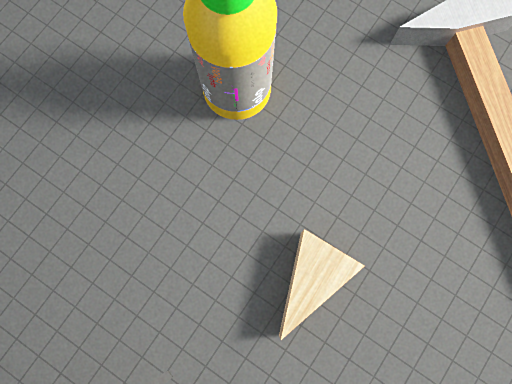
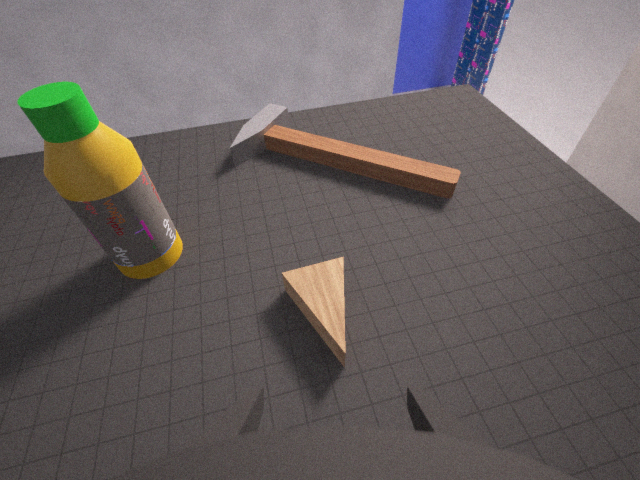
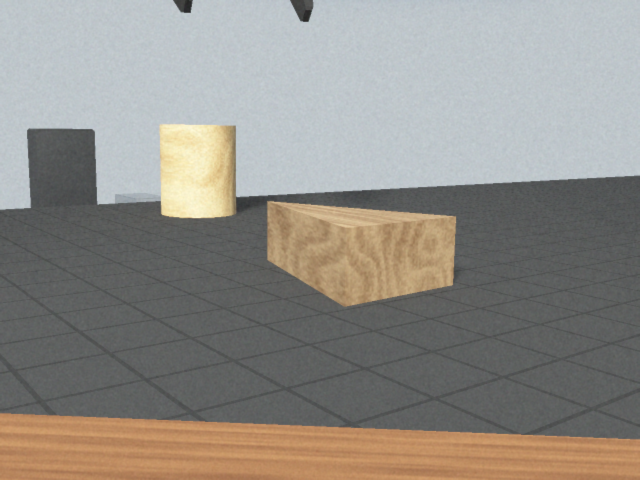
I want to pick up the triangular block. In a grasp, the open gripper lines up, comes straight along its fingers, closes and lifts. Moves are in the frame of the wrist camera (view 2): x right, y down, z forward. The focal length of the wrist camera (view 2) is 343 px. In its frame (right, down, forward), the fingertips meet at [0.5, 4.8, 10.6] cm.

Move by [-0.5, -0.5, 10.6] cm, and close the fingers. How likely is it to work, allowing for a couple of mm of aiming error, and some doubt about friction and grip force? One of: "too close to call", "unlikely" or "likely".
likely

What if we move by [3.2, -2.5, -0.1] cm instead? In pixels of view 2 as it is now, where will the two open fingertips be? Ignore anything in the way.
[367, 315] and [512, 314]

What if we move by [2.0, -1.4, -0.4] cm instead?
[328, 356] and [478, 355]

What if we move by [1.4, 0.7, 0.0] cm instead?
[307, 419] and [451, 420]

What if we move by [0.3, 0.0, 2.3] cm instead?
[280, 368] and [398, 368]
